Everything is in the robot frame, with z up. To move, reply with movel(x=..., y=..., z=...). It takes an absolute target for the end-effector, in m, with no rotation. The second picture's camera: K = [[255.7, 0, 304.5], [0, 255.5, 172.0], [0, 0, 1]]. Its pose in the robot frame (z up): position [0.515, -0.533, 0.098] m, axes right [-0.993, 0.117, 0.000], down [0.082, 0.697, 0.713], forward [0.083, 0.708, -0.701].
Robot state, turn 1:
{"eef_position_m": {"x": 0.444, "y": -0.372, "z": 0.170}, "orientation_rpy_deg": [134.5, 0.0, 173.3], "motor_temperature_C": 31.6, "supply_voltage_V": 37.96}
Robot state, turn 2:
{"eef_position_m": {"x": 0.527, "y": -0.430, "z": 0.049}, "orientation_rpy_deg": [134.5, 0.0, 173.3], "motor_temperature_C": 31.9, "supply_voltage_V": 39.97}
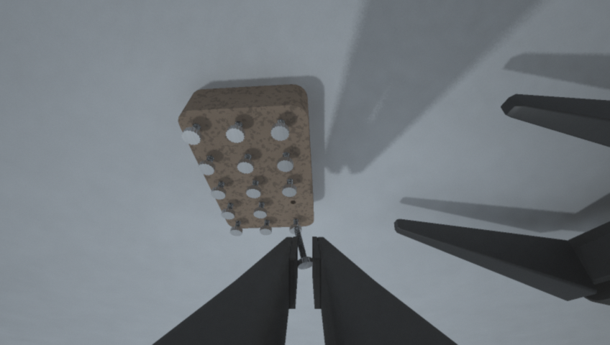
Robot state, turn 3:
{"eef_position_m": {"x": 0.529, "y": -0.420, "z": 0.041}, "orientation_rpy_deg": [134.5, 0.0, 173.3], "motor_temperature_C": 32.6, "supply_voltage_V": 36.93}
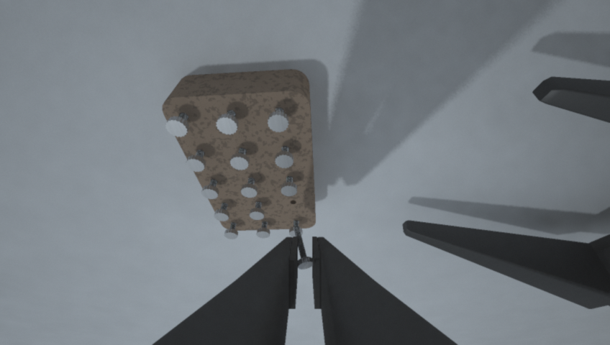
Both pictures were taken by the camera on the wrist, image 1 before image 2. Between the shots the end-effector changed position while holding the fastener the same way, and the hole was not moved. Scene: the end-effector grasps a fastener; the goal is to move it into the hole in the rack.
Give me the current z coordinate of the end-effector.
0.041
